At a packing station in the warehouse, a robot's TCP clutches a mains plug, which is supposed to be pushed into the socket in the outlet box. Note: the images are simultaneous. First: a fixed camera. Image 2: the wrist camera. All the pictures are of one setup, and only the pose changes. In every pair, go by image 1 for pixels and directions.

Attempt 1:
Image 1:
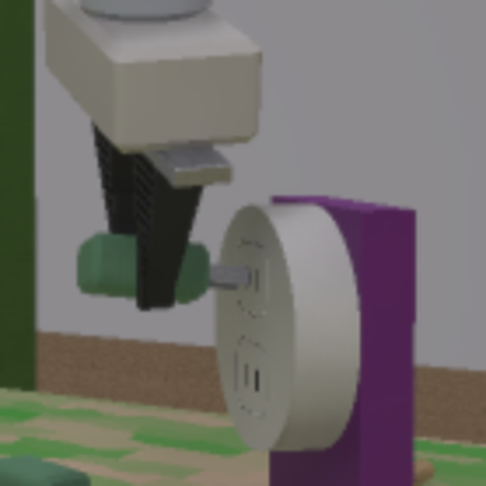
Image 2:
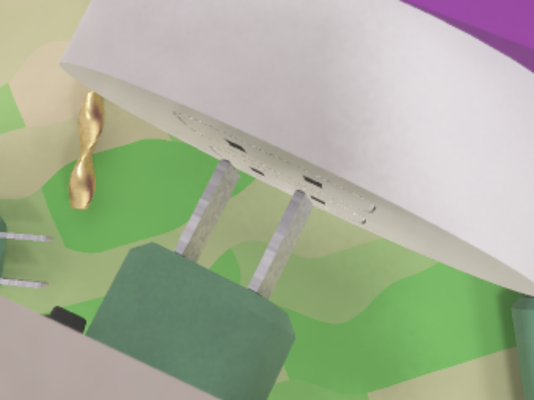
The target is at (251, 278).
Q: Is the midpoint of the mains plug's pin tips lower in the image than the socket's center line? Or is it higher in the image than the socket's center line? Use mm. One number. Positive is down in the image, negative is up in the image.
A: 0

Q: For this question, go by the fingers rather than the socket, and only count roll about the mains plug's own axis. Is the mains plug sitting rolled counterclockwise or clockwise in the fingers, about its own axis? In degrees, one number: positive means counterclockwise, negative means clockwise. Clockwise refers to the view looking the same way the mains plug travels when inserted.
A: 30

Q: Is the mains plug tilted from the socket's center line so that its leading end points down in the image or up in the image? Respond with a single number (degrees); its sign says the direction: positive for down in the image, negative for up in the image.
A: 7

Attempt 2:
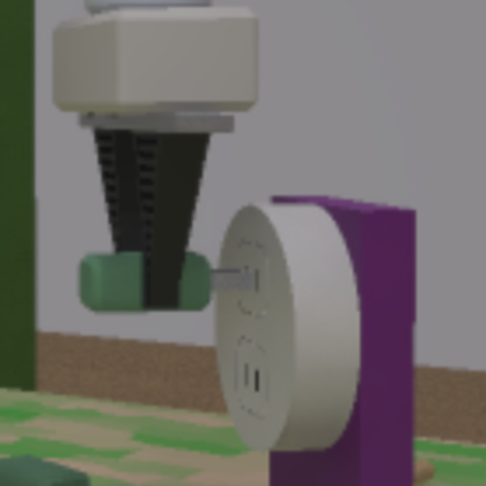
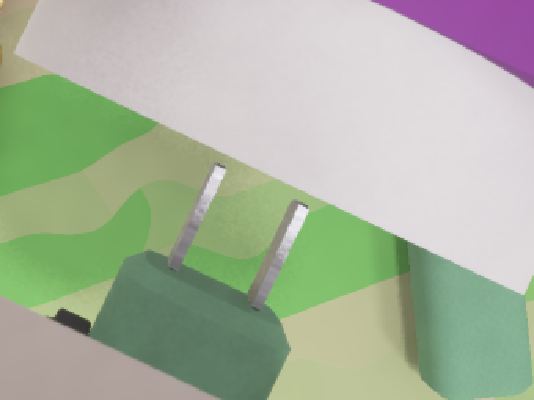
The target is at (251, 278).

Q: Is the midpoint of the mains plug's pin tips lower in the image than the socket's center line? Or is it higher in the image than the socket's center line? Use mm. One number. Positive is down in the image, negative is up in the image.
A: 0

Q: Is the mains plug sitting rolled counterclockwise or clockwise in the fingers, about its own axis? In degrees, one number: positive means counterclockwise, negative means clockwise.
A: 0

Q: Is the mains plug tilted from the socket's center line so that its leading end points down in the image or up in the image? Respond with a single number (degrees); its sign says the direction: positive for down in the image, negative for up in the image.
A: 0

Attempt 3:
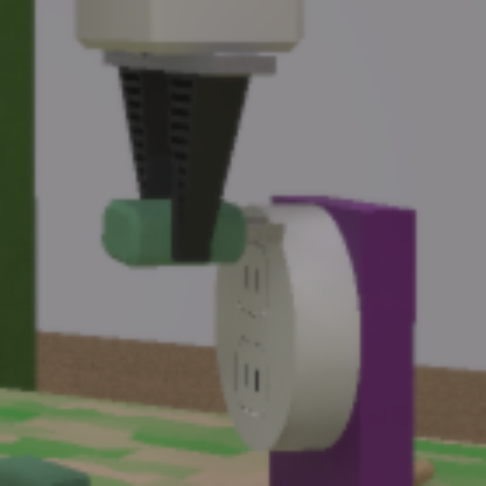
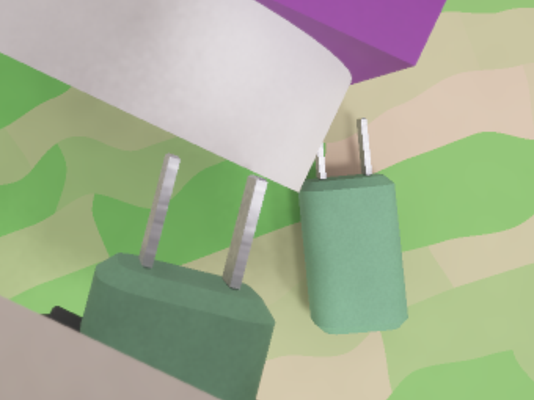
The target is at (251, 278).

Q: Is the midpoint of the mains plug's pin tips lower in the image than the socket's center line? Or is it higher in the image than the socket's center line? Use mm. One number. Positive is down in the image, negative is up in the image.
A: -17

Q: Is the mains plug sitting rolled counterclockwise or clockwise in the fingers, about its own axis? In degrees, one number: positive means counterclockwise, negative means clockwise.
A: -5

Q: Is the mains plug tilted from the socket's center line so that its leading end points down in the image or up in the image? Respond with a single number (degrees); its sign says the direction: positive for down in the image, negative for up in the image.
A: 0
